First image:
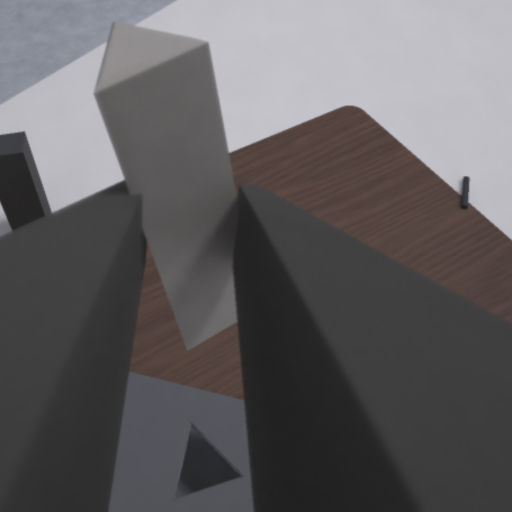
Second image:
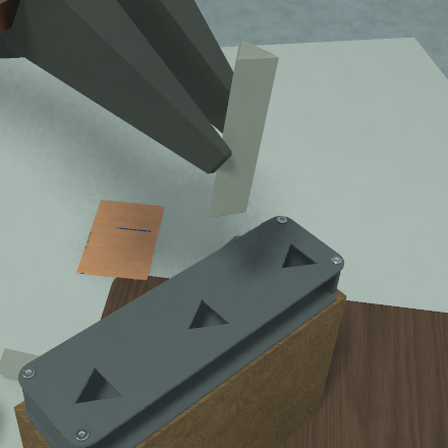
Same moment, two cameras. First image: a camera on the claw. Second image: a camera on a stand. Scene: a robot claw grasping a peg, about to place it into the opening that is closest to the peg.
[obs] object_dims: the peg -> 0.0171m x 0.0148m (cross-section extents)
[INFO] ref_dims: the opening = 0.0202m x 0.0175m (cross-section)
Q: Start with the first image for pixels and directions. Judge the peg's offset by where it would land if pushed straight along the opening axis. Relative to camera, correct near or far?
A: Near

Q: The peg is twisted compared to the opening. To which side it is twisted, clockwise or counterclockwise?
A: Counterclockwise

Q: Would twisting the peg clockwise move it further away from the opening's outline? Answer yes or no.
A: No

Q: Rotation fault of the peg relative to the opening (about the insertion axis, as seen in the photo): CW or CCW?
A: CCW

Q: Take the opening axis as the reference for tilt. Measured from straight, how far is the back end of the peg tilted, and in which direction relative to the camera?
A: 2°, away from the camera

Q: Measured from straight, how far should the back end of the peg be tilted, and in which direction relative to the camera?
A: 2°, toward the camera

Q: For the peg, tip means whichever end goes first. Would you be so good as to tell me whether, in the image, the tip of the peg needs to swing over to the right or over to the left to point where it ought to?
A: It needs to swing 7° over to the left.

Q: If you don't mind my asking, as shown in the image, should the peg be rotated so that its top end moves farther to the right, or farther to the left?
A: Its top end should move 7° farther to the right.

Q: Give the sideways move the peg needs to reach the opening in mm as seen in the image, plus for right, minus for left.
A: -4.7 mm
